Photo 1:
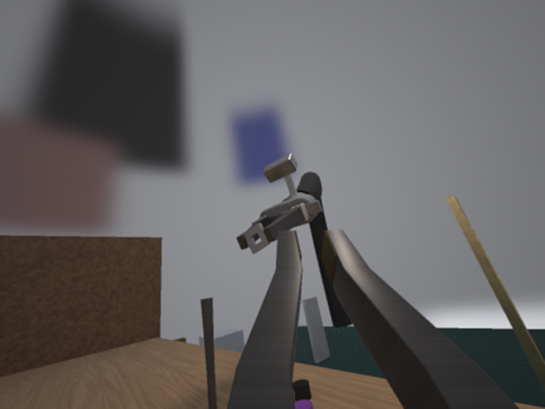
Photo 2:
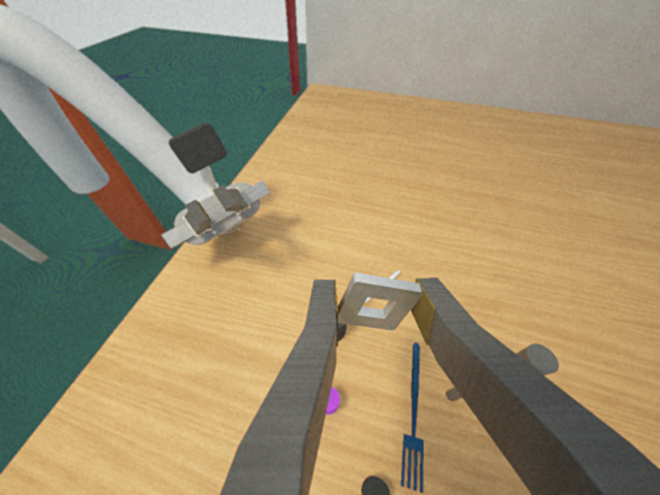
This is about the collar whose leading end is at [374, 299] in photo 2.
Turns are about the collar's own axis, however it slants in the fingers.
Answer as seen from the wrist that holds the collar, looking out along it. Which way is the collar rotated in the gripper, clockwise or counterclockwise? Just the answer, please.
Clockwise
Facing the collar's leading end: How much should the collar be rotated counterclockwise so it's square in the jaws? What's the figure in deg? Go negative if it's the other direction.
-15
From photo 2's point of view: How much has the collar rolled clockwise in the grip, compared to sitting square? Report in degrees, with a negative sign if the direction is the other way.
15
